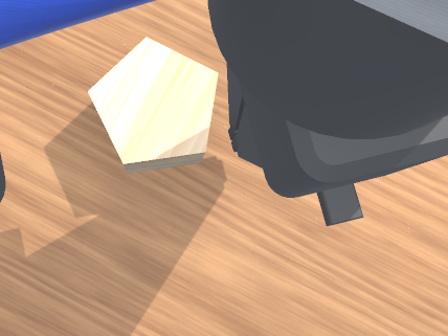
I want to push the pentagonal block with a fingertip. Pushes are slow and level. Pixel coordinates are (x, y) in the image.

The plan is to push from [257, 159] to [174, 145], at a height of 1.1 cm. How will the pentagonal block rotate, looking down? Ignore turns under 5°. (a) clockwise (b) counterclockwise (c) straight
a
